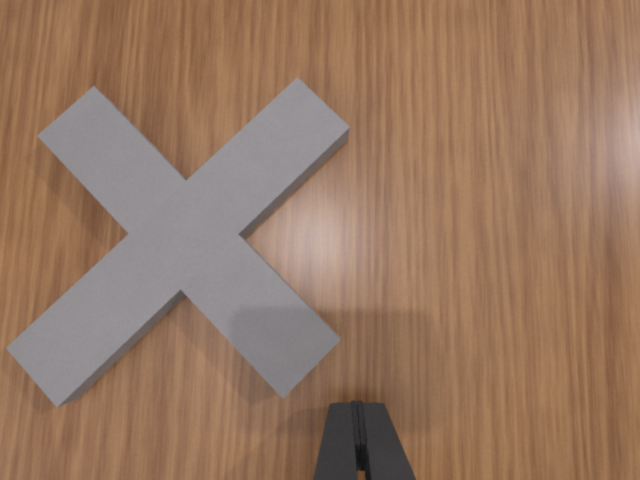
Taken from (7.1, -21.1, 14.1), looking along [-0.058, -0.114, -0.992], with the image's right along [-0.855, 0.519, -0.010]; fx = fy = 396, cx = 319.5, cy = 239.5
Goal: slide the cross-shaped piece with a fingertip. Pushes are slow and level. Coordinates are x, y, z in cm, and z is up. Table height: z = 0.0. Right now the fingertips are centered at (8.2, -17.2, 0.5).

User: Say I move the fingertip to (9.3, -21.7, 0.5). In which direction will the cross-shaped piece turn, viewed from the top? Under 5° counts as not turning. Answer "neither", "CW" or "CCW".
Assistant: neither

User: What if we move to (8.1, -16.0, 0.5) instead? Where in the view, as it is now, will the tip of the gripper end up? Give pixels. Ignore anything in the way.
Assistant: (378, 444)

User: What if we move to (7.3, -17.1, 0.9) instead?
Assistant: (382, 402)
